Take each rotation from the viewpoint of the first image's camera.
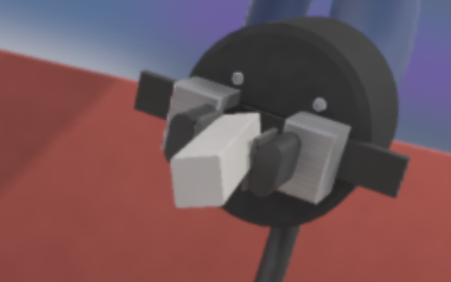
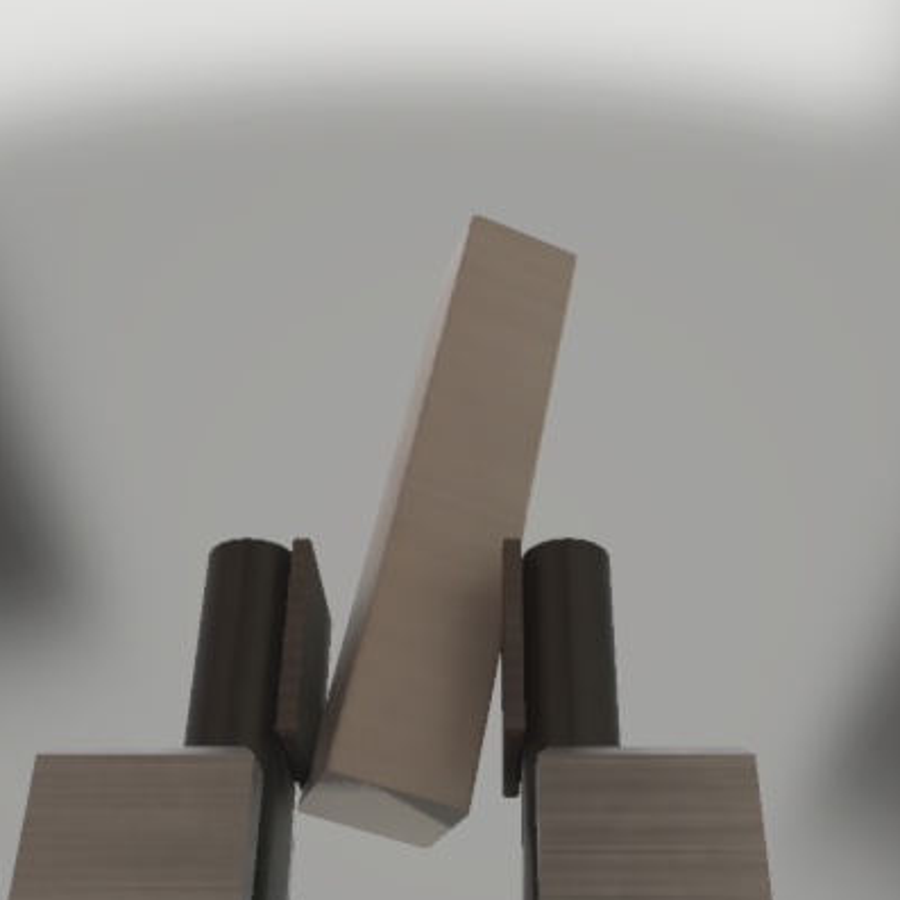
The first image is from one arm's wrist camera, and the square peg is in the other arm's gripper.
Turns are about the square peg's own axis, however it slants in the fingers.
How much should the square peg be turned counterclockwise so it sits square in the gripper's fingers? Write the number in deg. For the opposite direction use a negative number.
-20
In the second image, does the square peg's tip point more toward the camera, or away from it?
Away
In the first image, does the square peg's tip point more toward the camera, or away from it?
Toward
